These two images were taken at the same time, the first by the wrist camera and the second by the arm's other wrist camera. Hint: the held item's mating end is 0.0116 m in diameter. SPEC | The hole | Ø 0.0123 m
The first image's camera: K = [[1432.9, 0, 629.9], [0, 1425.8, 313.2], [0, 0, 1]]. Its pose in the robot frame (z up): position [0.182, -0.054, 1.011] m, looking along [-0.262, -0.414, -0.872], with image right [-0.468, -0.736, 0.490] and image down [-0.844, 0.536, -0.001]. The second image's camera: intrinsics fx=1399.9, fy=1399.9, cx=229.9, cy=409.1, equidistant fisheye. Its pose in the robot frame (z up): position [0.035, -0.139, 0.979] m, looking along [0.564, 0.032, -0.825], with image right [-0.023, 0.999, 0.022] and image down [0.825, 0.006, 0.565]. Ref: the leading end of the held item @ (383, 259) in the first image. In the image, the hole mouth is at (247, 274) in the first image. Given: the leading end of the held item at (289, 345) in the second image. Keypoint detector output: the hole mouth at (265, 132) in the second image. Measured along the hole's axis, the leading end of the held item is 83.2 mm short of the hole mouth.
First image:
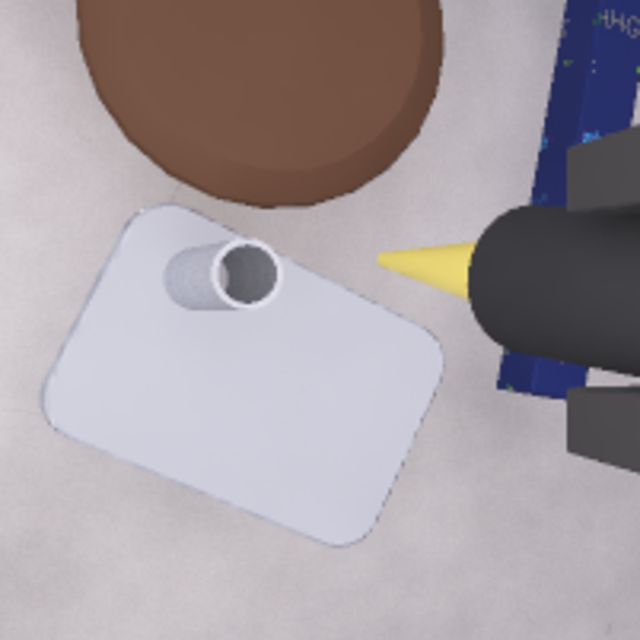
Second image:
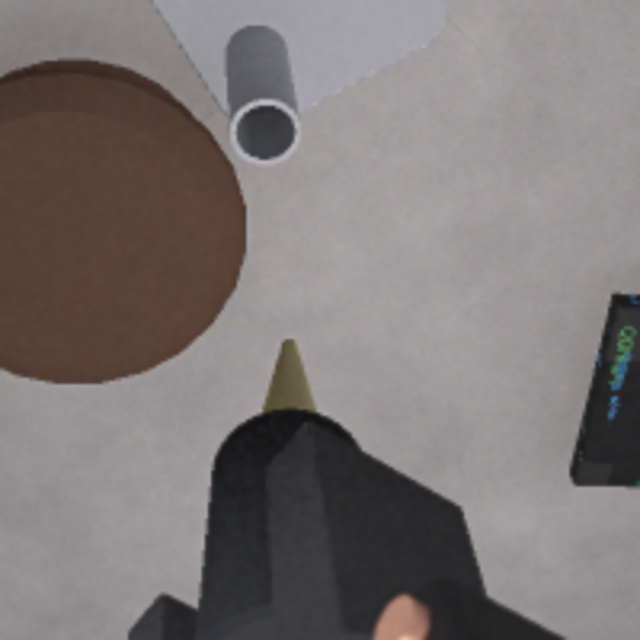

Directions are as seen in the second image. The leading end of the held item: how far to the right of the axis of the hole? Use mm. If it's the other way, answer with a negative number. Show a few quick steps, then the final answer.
Tip at (289, 345), hole at (265, 132)
Gap along the axis ≈ 83.2 mm
Pushed straight in, it lands at (265, 133)
Its miss has a component of 0.4 px to the left
Scale that way ≈ 4.85 px/mm
Offset = 0.4 / 4.85 = 0.1 mm
Answer: -0.1
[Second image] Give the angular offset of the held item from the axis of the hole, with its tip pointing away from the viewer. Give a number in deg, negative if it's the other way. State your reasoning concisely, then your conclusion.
Tip at (289, 345)
20 mm back along its center line: (289, 401)
If it were straight, that would be at (297, 419)
The difference has a component of 17.9 px toward the viewer
At about 5.78 px/mm, that's 17.9 / 5.78 = 3.1 mm
Its rear end leans asin(3.1 / 20) = 9° that way, so its tip points away from the viewer
Answer: 9
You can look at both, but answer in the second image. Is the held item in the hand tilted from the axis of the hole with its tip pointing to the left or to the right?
right
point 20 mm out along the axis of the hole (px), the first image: (274, 271)
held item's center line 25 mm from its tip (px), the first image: (463, 270)
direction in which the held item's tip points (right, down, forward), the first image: [-0.60, -0.09, 0.80]
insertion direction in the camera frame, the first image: [-0.49, 0.00, 0.87]
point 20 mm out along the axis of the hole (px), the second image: (270, 172)
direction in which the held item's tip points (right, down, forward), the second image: [0.04, -0.44, 0.90]
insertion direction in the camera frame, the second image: [-0.02, -0.56, 0.82]
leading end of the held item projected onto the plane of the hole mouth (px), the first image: (247, 272)
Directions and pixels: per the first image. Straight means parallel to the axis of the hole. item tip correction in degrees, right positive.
8
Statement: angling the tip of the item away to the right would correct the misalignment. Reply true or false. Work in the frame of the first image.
true
